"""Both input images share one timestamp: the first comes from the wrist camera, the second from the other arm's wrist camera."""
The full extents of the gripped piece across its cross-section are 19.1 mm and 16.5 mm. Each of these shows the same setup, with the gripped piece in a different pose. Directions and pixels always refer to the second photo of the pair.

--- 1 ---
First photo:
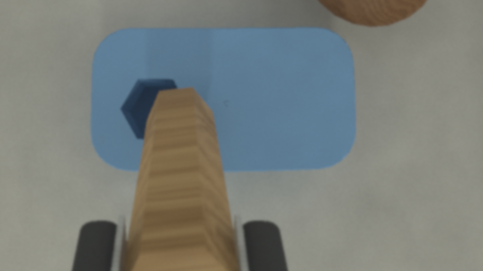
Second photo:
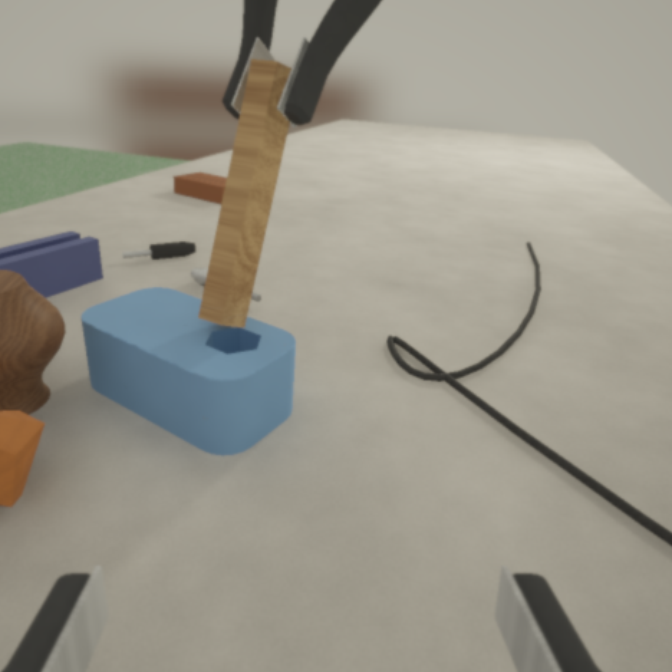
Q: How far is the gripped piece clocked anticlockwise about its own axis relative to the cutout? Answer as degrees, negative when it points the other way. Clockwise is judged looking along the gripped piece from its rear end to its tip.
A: +8
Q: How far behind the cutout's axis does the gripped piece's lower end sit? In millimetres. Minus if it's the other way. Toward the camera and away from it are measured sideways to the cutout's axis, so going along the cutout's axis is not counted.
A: +7
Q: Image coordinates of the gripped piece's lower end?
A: [222, 320]
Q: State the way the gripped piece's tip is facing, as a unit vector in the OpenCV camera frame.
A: [-0.23, 0.96, 0.14]

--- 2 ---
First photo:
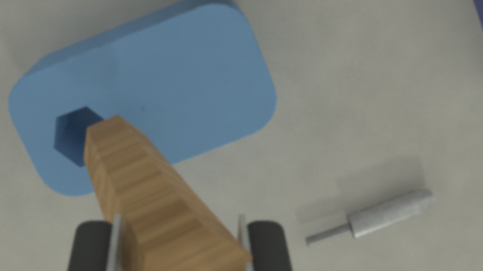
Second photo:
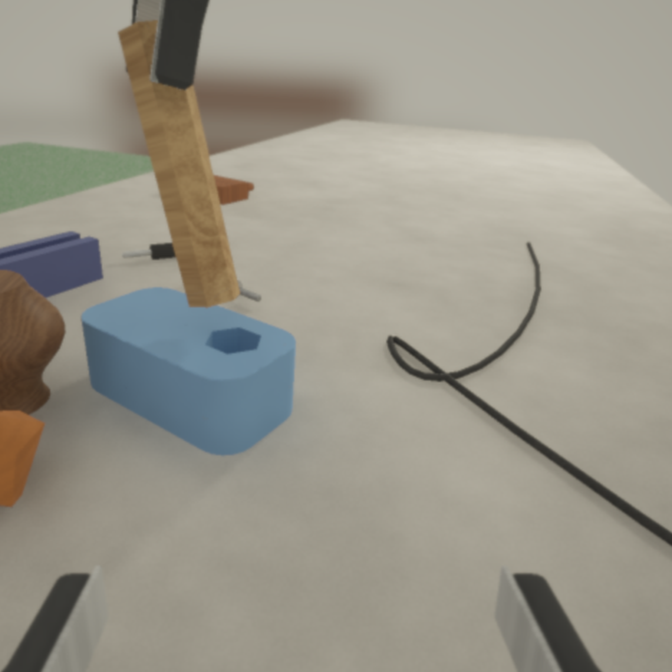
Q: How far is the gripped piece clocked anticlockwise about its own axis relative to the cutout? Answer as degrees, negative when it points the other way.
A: -1
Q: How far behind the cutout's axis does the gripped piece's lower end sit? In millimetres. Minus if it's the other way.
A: +9
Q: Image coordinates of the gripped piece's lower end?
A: [215, 299]
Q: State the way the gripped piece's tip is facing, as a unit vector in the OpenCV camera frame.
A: [0.18, 0.93, 0.31]

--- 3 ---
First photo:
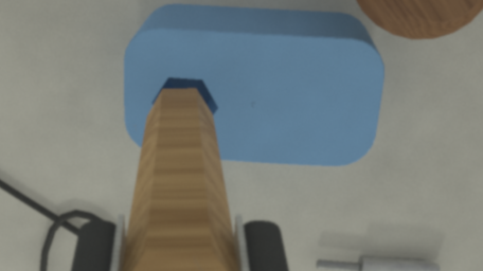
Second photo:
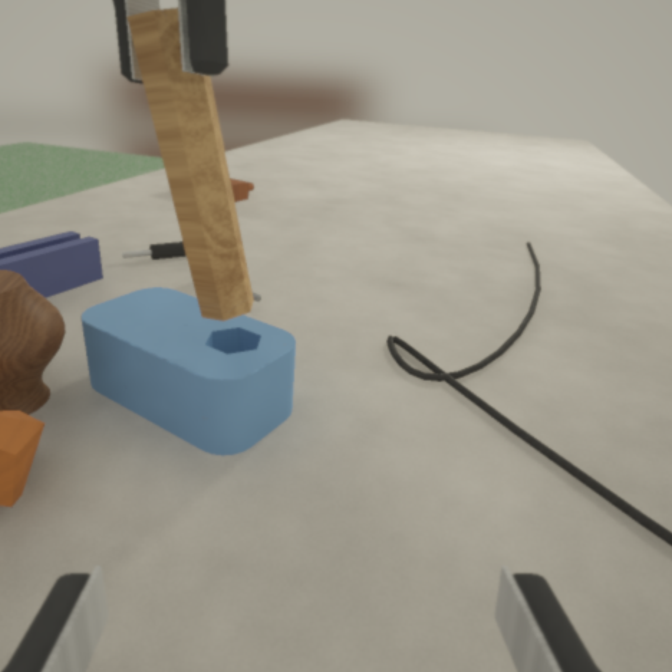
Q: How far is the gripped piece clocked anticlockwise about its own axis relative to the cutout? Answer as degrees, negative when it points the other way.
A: +3
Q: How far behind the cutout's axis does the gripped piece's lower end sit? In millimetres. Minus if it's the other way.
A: -2
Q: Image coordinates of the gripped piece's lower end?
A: [228, 308]
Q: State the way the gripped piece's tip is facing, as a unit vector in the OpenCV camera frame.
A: [0.14, 0.88, 0.46]
